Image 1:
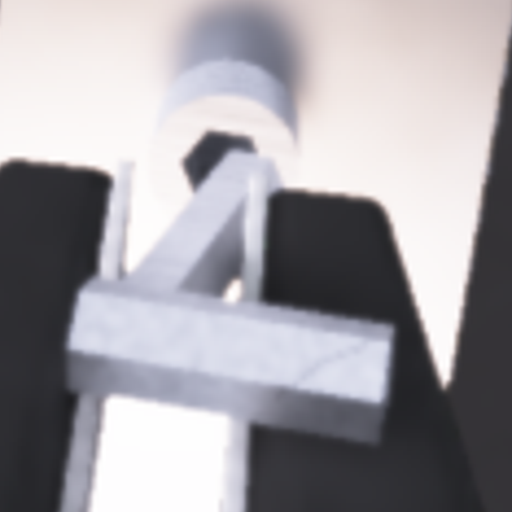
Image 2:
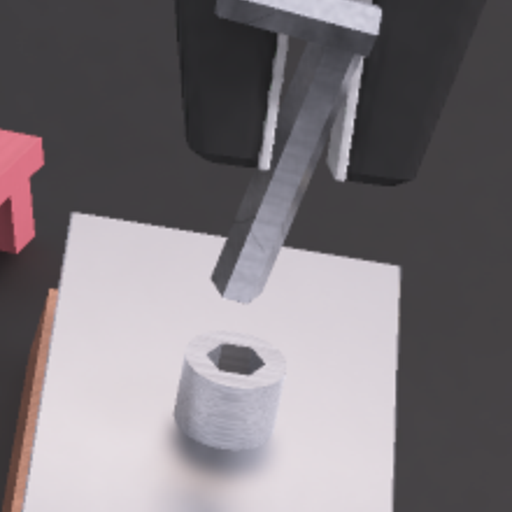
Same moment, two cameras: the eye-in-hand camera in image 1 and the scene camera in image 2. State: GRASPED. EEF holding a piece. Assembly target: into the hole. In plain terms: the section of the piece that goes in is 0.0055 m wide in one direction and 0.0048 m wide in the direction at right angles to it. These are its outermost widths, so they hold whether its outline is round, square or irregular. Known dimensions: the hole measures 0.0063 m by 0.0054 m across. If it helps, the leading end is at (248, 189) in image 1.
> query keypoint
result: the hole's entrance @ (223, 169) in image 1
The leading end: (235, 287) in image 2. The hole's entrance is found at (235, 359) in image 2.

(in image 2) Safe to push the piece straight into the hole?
No. Swing the piece's tail end 9 degrees left and 8 degrees away from the camera, pivoting on its leading end. Roll it 3 degrees clockwise, as seen from its tail end. Move the piece 1 mm right and 3 mm away from the camera. Then guide it straight in.

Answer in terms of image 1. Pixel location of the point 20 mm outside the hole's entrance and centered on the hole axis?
(211, 292)

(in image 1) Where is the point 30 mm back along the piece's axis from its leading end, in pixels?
(157, 313)

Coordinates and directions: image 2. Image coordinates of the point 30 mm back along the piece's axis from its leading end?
(328, 64)

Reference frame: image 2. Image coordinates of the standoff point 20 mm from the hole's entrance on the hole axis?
(267, 194)

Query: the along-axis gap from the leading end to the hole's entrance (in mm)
10 mm

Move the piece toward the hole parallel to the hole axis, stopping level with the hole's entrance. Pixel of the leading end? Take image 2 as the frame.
(219, 372)

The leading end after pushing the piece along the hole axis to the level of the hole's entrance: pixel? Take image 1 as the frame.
(252, 133)
